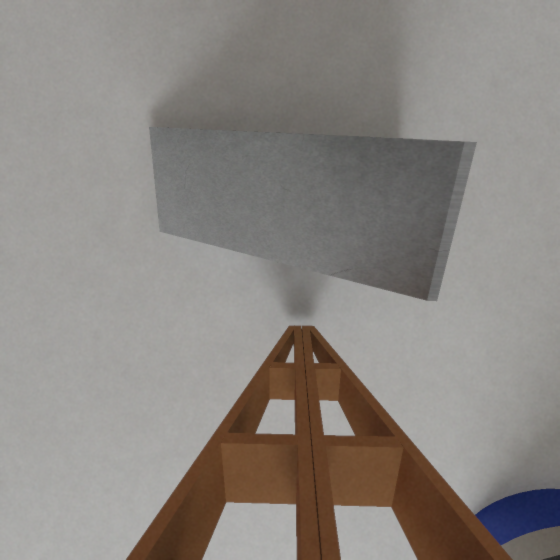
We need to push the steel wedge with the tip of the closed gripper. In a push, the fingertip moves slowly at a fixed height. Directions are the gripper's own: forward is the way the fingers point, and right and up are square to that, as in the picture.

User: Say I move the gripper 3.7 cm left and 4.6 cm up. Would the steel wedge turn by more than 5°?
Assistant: Yes
